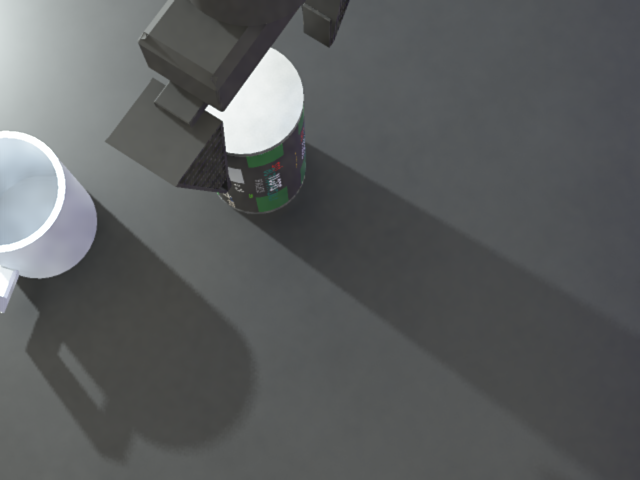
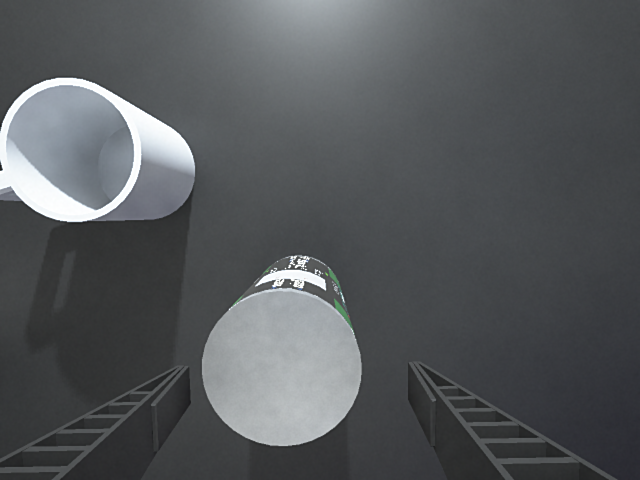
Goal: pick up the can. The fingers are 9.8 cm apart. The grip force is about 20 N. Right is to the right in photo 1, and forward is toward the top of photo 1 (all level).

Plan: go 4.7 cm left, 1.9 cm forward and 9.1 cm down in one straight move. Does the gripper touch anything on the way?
No.
